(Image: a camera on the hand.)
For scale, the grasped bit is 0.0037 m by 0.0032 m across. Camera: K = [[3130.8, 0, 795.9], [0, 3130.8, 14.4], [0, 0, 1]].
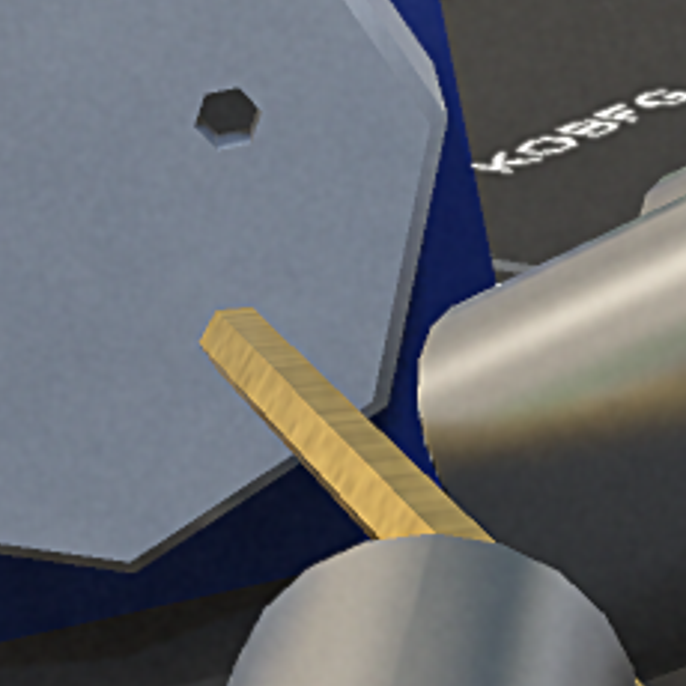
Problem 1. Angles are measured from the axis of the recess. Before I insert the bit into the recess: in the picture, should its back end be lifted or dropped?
Dropped

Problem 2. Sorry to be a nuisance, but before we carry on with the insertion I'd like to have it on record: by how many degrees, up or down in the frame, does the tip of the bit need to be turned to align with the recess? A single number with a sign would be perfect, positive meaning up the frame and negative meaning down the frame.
+3°

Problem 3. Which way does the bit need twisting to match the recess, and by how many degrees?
Counterclockwise, 11°

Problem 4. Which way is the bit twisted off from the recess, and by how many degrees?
Clockwise, 11°

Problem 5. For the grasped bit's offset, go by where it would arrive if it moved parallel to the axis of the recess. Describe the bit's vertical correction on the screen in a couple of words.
Move it up

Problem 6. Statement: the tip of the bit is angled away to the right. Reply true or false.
false
